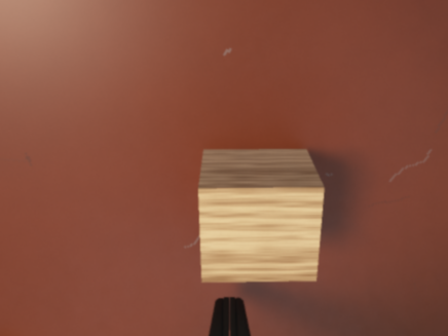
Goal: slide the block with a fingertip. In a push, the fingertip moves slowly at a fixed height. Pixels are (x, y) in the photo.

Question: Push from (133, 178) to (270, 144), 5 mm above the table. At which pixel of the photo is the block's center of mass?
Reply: (257, 211)

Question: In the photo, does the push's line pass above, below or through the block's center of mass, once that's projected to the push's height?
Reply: Above it

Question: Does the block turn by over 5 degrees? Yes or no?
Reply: Yes
